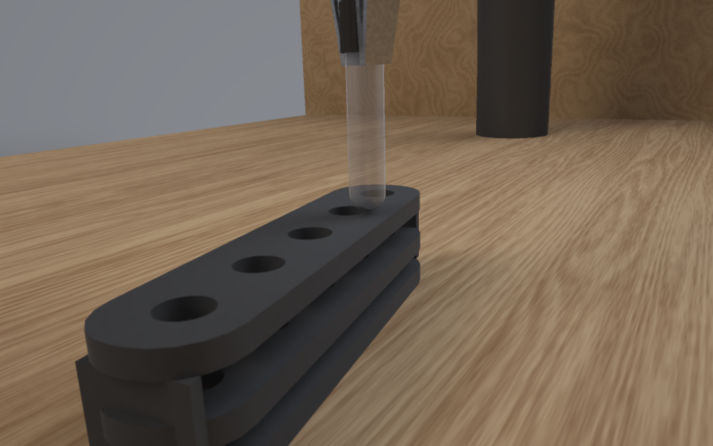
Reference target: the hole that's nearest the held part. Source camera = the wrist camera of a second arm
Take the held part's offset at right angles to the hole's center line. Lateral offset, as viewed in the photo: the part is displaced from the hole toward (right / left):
Right
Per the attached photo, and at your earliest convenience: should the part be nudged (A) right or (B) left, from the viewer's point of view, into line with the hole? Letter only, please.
B
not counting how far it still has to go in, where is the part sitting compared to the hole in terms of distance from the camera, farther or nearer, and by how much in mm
nearer, 3.3 mm
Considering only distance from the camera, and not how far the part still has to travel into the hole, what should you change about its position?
Move it farther from the camera
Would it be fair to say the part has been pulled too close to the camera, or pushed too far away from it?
pulled
